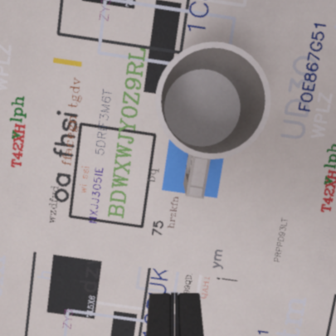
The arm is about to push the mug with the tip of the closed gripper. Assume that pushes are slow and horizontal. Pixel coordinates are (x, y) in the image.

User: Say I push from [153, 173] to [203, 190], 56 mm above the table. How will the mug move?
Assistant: It slides, and turns counterclockwise by about 20° (seen from above).

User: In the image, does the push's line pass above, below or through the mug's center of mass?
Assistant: Below it

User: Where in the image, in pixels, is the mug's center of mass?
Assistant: [204, 114]
